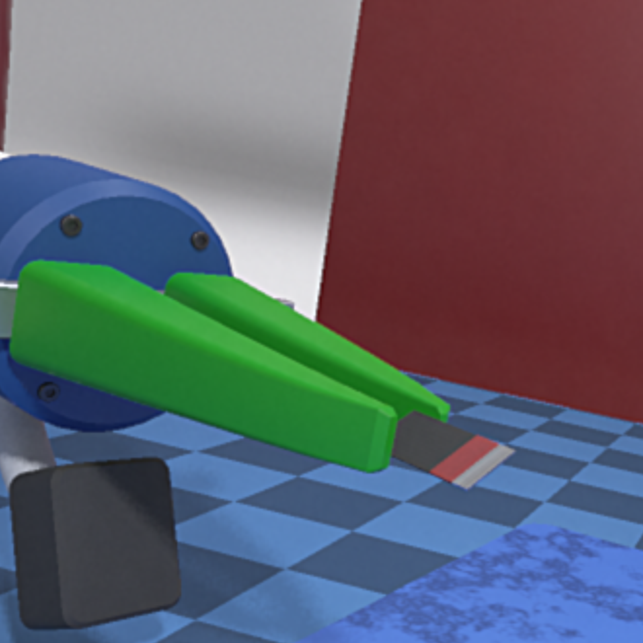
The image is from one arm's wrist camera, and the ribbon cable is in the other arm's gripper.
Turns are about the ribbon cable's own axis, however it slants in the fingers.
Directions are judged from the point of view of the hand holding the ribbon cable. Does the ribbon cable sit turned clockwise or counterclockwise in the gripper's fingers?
clockwise
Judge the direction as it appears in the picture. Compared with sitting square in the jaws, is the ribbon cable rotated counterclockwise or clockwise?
counterclockwise
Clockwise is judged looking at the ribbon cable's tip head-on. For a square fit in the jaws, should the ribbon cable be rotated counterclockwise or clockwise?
clockwise
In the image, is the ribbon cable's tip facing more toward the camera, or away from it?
toward
